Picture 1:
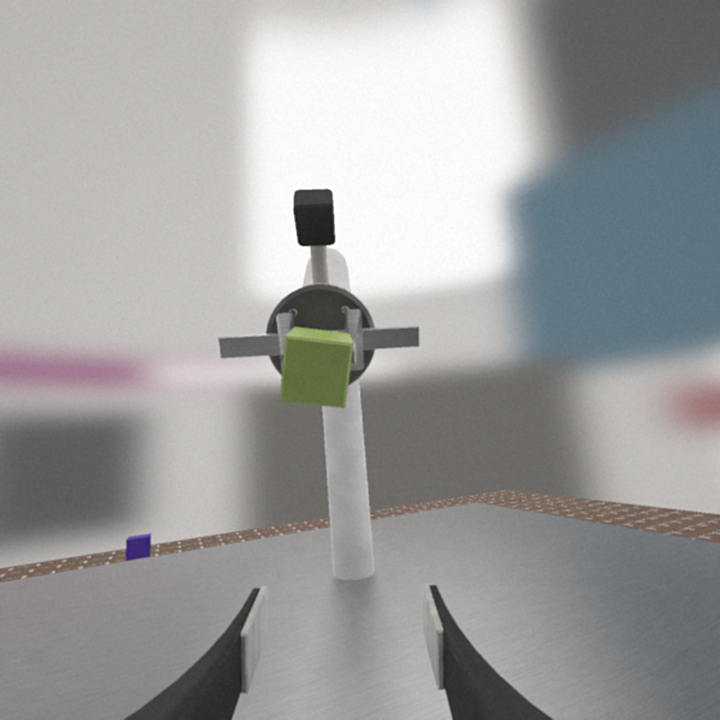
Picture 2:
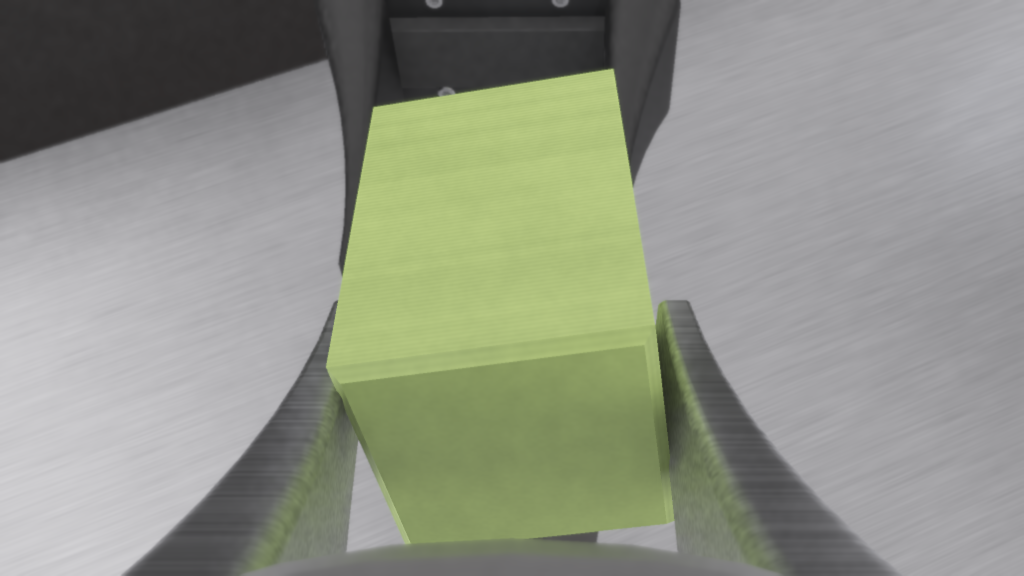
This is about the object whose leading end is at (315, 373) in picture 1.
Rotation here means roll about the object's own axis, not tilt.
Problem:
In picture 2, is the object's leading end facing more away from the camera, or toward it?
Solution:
Away
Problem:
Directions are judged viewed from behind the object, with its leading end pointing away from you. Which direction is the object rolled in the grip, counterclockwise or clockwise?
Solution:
Counterclockwise
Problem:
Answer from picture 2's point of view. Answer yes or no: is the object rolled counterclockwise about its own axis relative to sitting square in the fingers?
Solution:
Yes
